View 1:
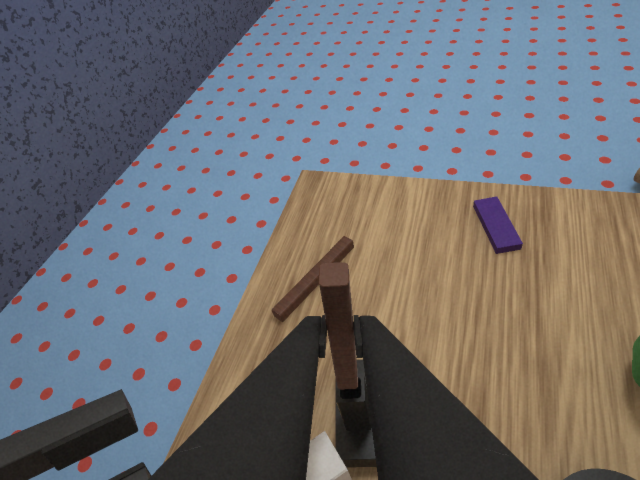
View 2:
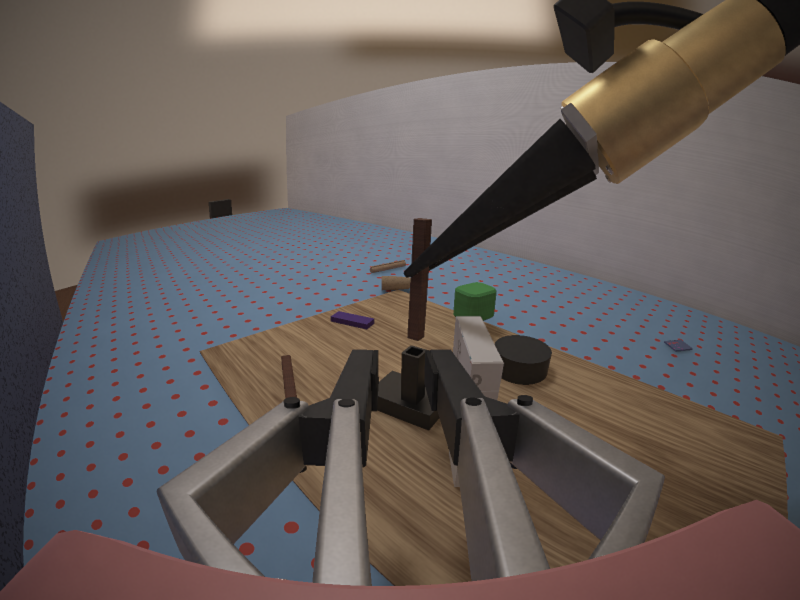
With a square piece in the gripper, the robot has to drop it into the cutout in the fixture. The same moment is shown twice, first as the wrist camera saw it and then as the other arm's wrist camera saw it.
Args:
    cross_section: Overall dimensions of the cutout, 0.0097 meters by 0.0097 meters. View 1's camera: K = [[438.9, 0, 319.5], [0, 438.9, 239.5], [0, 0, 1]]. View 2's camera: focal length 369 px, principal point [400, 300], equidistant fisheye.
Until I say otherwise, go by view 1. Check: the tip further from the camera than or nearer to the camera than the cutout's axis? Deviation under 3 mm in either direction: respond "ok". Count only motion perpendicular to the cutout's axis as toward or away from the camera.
ok
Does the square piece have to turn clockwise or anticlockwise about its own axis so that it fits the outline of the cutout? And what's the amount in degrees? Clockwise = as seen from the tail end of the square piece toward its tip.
0°
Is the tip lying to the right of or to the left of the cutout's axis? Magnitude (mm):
left, 0.2 mm
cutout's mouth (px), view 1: [350, 387]
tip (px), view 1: [347, 379]
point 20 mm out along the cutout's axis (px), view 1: [344, 368]
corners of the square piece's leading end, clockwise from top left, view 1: [336, 369], [357, 369], [358, 389], [337, 389]
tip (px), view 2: [415, 337]
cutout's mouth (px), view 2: [414, 351]
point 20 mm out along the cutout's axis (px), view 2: [415, 324]
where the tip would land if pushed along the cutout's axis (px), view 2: [415, 351]
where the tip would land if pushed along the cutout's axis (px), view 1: [350, 389]
